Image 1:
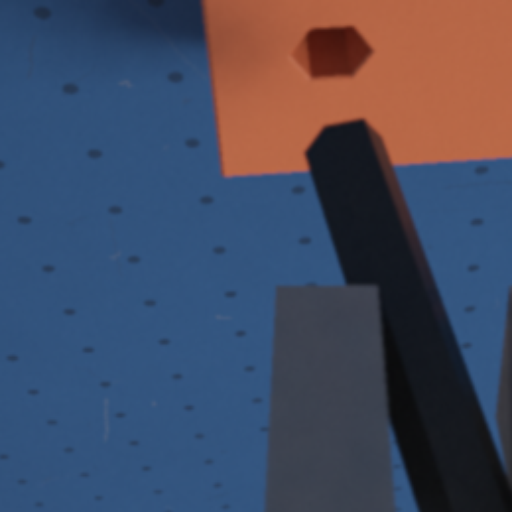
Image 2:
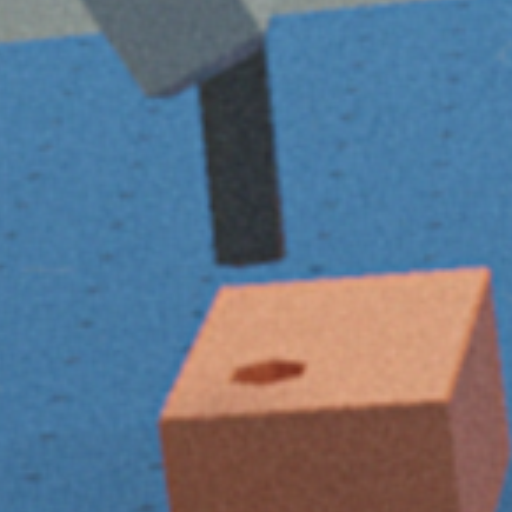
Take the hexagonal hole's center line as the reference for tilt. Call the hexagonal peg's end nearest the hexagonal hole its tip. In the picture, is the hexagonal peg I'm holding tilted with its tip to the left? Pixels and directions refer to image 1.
Yes
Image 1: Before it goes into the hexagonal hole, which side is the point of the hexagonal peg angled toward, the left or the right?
It's angled toward the left.
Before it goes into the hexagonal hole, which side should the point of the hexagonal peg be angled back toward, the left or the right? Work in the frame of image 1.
It should be angled back toward the right.
